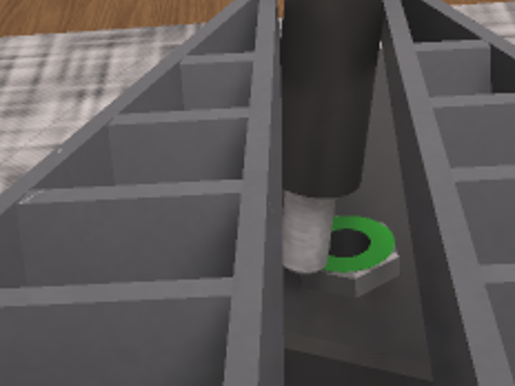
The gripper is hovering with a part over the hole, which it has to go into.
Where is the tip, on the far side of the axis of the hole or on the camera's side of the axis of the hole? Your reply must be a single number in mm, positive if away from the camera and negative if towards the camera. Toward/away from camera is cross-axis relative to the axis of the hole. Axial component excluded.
-4.6
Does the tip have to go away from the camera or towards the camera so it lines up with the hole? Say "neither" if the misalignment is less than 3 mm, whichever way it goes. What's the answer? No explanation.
away
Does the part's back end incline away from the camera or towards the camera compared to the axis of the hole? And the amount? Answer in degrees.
2 degrees away
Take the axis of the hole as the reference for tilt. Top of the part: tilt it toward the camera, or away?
Toward
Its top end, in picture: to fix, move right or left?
left
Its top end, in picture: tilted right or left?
right
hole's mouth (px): (344, 243)
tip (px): (301, 265)
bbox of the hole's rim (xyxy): [319, 228, 370, 258]
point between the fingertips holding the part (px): (329, 13)
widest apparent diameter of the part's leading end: 35 px
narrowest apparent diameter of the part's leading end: 19 px
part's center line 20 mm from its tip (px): (322, 97)
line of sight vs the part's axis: 59 degrees
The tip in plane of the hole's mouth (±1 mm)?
yes
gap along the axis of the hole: 0.5 mm
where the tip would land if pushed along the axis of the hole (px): (302, 269)
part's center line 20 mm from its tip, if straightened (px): (290, 99)
